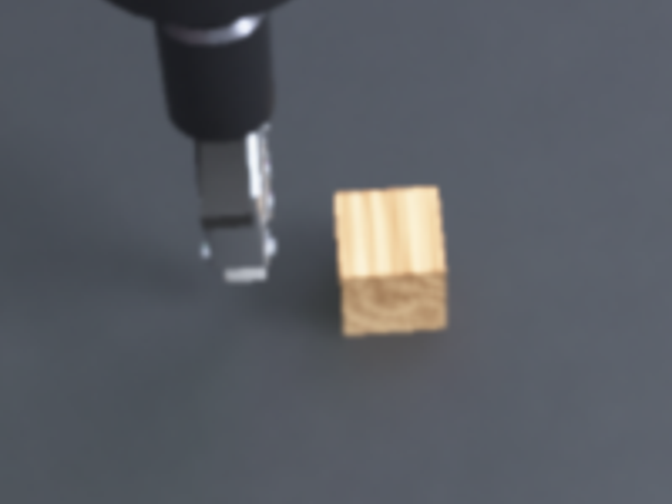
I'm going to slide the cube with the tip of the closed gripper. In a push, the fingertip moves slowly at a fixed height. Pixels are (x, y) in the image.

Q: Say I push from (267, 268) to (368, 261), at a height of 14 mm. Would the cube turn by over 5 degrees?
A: No
